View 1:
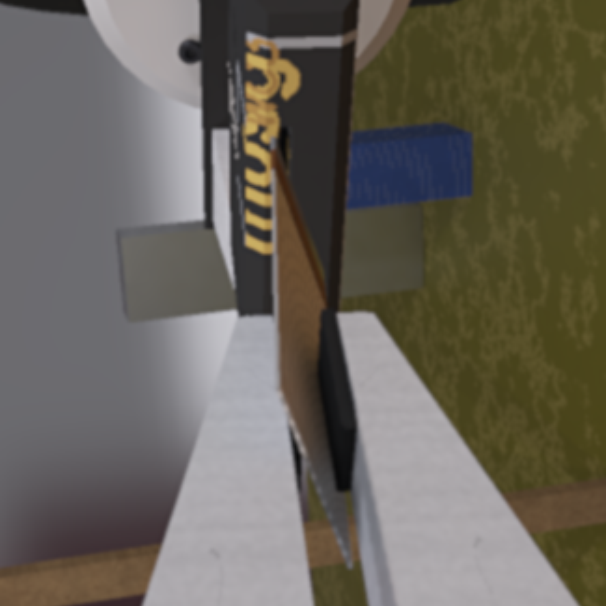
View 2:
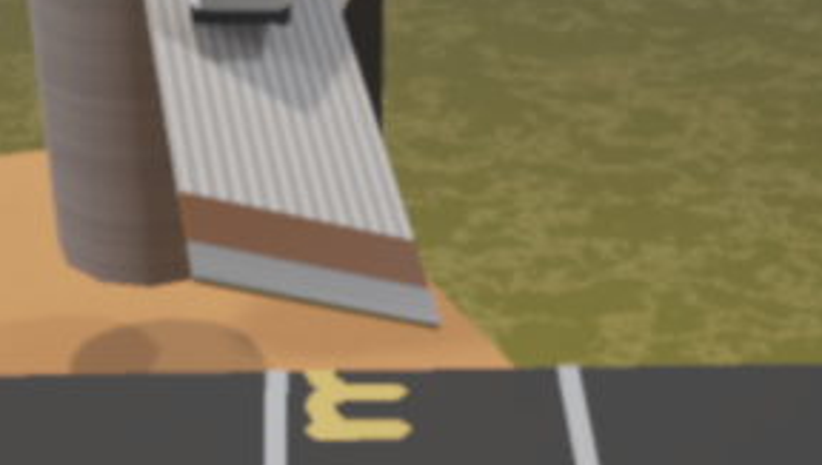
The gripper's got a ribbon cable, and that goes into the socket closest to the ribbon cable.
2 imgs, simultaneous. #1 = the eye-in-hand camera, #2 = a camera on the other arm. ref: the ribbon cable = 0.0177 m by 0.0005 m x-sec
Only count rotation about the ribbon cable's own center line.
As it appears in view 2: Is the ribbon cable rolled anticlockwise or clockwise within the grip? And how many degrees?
19 deg clockwise
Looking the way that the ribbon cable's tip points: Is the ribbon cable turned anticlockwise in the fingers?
Yes
